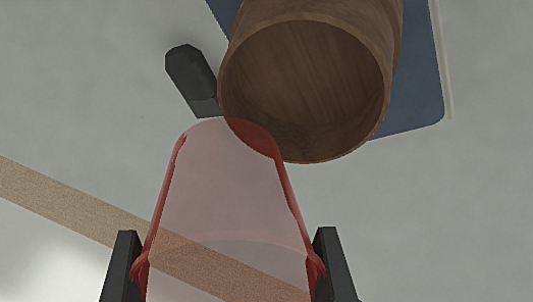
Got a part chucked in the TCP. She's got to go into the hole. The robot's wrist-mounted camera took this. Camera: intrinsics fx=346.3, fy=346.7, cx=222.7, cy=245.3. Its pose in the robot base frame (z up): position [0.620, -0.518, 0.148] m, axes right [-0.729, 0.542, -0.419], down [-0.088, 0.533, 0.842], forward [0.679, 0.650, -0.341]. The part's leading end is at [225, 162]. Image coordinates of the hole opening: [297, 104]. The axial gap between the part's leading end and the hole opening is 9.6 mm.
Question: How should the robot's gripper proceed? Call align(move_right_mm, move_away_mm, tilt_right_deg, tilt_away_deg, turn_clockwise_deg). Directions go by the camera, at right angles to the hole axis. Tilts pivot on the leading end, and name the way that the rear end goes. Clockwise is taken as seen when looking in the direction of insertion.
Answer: align(18.1, -27.1, -16, 5, 0)
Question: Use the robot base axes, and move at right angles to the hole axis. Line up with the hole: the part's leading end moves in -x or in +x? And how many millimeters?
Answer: -x, 31.1 mm
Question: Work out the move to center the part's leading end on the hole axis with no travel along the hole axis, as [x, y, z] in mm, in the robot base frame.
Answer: [-31.1, -7.6, -6.1]
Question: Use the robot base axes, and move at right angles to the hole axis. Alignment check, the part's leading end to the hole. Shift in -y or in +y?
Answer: -y
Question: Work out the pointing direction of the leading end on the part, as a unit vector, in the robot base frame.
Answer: [0.44, -0.12, -0.89]
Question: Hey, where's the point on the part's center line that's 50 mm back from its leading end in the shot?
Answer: [227, 277]
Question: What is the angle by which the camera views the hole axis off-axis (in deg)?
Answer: 38°
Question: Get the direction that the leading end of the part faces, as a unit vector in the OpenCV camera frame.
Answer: [-0.01, -0.85, 0.52]
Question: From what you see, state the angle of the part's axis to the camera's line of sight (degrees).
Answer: 45°
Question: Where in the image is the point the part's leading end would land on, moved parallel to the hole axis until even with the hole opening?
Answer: [232, 144]
